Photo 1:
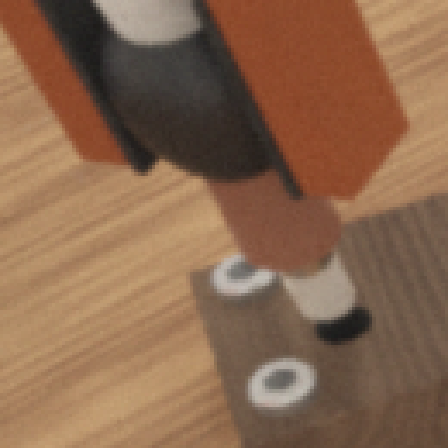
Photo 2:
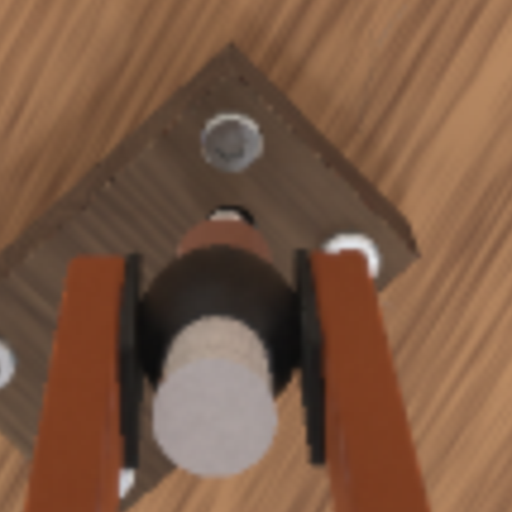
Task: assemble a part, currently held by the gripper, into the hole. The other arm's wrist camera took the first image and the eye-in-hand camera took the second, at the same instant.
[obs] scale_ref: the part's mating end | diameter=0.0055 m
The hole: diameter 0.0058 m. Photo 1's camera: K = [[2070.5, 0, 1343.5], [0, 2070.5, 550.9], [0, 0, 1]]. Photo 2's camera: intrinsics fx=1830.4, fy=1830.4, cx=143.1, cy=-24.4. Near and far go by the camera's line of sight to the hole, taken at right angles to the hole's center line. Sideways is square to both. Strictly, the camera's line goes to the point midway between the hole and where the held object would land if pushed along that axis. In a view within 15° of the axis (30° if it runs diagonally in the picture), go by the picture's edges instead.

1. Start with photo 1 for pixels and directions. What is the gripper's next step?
Swing the part's back end 2.3° right and 4.8° away from the camera, pivoting on its tip. Shift the part 1.2 mm away from the camera. Then push it straight in.
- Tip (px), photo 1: (328, 301)
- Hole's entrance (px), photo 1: (343, 324)
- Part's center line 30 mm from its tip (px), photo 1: (201, 76)
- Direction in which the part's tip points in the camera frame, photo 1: [-0.02, 0.58, 0.82]
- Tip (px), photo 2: (225, 236)
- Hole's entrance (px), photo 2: (230, 230)
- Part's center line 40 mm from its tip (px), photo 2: (216, 375)
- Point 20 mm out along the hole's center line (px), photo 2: (234, 306)
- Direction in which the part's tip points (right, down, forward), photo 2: [0.06, -0.15, 0.99]
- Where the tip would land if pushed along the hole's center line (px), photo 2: (224, 221)
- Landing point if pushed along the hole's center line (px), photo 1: (343, 332)
